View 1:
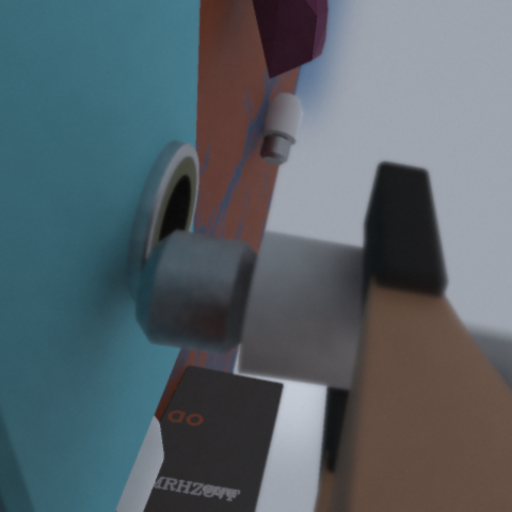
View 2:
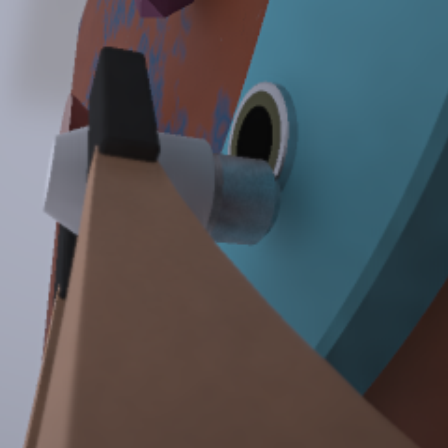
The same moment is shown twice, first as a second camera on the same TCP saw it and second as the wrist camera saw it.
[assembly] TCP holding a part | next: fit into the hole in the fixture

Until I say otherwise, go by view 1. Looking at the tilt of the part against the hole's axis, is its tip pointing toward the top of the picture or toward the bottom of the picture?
Down
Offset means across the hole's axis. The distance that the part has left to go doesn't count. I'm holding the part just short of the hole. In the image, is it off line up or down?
down
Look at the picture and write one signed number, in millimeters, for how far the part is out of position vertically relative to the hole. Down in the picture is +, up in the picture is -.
+9.1 mm
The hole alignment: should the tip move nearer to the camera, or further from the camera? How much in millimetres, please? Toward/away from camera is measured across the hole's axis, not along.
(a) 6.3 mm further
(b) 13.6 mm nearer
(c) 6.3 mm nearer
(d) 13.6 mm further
d
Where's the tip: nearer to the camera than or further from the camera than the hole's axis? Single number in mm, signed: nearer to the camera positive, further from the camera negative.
13.6
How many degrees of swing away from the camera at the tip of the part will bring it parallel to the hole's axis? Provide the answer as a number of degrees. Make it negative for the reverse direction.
1.4
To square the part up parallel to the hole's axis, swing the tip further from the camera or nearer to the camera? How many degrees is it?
Further, 1.4°
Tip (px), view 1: (149, 283)
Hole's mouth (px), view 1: (174, 223)
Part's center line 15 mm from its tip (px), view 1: (260, 301)
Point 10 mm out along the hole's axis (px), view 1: (237, 236)
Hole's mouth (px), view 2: (253, 144)
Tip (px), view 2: (266, 203)
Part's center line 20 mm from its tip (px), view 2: (159, 190)
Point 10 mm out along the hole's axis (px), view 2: (208, 137)
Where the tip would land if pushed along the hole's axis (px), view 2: (275, 204)
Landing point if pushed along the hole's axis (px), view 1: (134, 280)
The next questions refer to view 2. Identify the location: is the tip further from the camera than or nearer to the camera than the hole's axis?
Nearer
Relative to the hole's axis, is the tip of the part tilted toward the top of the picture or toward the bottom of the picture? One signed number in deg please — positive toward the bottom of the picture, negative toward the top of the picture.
0.9
